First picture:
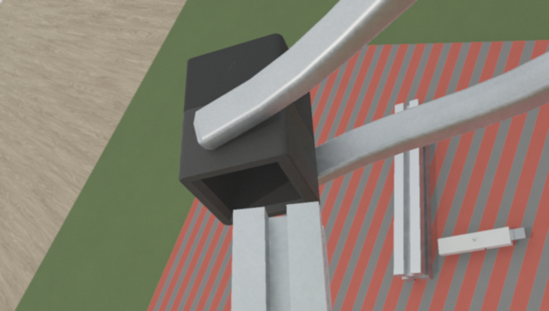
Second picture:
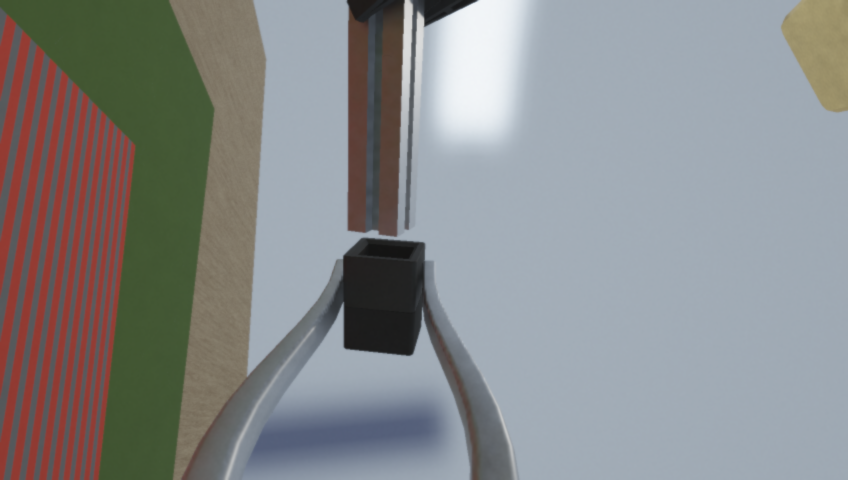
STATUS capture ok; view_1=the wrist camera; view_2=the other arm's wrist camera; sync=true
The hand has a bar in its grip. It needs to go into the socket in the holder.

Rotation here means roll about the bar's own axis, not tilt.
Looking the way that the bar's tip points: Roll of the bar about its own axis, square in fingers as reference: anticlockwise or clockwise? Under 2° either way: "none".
anticlockwise
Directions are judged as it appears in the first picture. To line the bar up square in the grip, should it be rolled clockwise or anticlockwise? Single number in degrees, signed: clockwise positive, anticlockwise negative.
+8
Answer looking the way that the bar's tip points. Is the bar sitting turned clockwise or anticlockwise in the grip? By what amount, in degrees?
8° anticlockwise
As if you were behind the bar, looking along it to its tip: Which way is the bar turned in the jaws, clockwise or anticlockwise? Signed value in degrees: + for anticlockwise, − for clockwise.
+8
